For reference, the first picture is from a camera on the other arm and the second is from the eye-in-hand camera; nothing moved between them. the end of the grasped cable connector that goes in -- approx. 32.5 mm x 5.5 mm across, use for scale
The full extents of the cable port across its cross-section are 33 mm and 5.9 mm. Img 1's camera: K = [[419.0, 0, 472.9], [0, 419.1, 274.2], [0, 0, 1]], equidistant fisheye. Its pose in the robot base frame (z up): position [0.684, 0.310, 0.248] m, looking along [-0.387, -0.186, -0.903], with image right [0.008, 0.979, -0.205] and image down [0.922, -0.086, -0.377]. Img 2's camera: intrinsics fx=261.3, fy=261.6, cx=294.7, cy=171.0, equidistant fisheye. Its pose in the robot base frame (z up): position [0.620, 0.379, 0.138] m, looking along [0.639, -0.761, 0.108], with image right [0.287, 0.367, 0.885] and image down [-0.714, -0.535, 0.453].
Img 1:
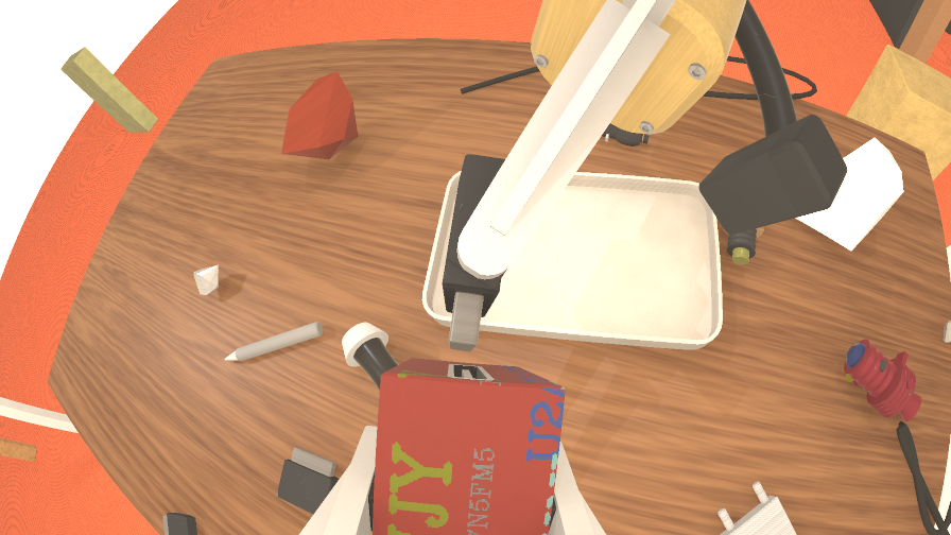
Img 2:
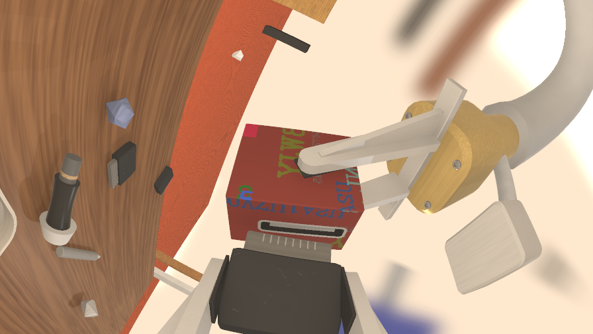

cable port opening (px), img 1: [467, 370]
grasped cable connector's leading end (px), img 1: [461, 347]
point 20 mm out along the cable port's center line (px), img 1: [475, 277]
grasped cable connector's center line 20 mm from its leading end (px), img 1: [473, 261]
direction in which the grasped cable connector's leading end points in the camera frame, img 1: [-0.14, 0.97, -0.22]
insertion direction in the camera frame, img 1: [-0.08, 0.98, -0.15]
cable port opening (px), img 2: [302, 229]
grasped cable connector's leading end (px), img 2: [289, 241]
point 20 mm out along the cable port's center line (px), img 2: [301, 277]
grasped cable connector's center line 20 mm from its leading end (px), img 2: [282, 288]
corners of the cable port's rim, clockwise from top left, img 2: [260, 221], [345, 229], [341, 236], [260, 229]
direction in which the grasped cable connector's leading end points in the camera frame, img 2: [0.09, -0.66, 0.74]
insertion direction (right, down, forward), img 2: [0.03, -0.71, 0.70]
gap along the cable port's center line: 5 mm
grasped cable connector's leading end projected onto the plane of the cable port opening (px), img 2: [289, 230]
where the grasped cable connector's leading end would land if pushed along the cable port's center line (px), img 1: [459, 368]
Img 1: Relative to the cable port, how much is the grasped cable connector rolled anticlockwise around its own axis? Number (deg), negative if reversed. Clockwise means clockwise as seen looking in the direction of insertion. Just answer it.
-0.8
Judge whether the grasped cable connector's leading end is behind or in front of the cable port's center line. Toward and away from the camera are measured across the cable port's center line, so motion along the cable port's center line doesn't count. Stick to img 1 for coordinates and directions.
behind
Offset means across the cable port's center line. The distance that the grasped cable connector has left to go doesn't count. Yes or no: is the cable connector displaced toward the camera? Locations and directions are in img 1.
No
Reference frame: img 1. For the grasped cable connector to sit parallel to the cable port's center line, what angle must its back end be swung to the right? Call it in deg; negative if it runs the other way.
-3.2
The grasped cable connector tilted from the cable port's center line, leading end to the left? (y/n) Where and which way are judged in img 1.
yes
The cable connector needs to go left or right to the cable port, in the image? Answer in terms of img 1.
Right
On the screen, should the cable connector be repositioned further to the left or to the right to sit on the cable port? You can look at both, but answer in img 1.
It should be repositioned further to the right.
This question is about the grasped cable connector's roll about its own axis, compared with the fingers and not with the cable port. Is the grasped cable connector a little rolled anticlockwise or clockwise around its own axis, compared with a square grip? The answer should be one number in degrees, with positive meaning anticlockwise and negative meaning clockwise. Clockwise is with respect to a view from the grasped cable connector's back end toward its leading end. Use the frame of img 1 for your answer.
-2.0
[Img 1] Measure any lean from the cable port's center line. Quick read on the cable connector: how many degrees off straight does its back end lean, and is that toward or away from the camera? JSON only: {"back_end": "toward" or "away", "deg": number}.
{"back_end": "away", "deg": 4.0}
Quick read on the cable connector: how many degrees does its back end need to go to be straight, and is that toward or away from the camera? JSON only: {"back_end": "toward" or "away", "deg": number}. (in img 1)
{"back_end": "toward", "deg": 4.0}
